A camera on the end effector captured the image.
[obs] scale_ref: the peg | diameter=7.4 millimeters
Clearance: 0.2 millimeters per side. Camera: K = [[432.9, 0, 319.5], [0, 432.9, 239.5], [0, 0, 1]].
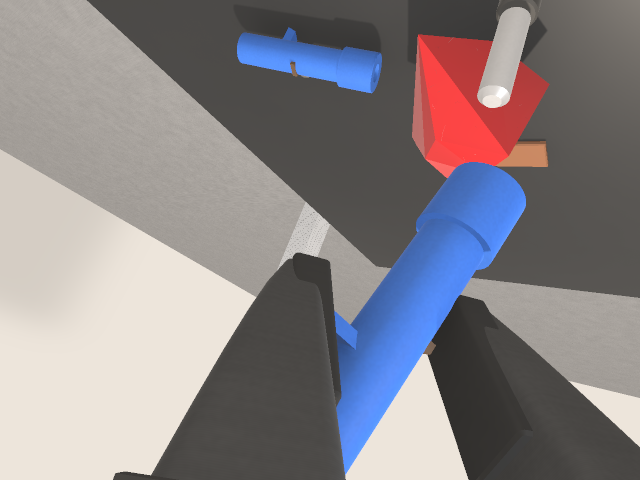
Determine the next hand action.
Swing the held part's rear end 15.3° right and 7.9° away from the camera, pivoting on its leading end. Move the held part 4 mm left and 1 mm toward the camera. Then push it straight on.
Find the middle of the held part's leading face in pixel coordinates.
[487, 191]
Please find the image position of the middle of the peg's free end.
[491, 101]
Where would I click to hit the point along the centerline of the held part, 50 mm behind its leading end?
[356, 382]
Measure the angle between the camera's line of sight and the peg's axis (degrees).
48.7°
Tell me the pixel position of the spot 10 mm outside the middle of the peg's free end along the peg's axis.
[482, 135]
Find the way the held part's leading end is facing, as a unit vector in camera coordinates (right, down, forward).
[0.60, -0.72, 0.35]
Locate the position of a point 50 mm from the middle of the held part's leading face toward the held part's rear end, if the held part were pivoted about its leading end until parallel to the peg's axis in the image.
[425, 424]
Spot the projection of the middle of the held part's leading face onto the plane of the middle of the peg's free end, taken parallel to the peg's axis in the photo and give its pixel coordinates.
[509, 107]
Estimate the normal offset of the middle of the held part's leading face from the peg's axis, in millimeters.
4 mm
